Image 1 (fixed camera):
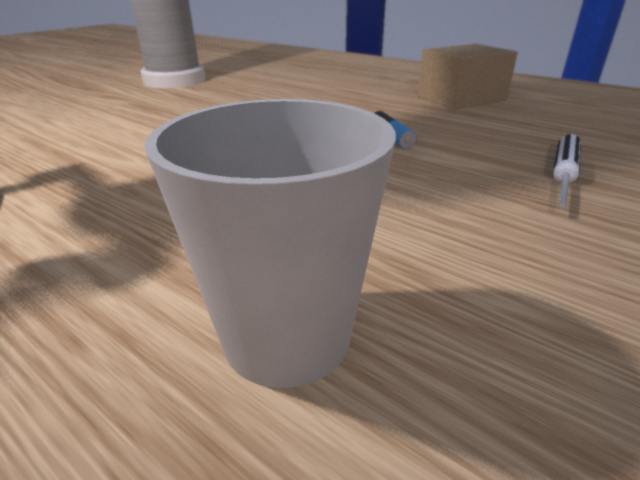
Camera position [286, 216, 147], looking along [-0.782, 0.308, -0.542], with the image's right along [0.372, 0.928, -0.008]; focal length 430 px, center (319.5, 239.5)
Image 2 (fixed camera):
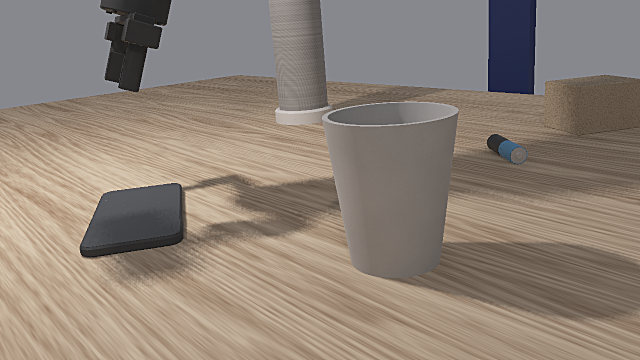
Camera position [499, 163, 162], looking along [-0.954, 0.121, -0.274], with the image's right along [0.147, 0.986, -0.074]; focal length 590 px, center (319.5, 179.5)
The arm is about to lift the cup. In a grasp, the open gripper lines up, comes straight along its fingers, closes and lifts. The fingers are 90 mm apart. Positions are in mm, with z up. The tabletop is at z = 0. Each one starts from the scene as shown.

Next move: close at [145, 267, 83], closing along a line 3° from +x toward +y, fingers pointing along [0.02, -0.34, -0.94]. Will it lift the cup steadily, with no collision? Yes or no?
Yes

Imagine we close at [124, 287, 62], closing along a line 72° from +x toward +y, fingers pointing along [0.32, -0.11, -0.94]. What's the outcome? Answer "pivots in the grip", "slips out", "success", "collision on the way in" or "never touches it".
collision on the way in

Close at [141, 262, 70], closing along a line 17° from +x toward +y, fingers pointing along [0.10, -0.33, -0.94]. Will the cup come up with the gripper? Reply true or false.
true

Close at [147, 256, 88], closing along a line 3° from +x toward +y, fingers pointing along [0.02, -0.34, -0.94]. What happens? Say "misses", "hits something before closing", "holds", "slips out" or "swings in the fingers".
holds

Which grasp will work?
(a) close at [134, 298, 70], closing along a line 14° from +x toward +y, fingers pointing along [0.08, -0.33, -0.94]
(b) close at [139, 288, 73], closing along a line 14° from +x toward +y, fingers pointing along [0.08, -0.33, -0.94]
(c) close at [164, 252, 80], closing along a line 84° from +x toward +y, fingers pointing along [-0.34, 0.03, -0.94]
(c)
